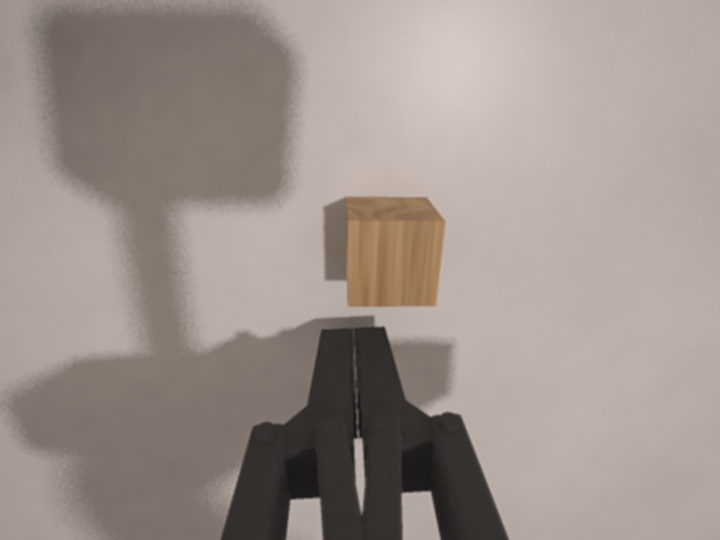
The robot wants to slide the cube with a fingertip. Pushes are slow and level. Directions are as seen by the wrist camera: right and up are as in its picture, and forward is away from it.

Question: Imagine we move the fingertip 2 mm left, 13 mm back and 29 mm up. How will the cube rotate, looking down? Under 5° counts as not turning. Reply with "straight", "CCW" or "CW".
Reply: CW

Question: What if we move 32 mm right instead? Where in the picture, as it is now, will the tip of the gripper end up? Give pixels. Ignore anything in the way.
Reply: (446, 348)

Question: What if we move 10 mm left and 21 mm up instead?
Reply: (325, 288)
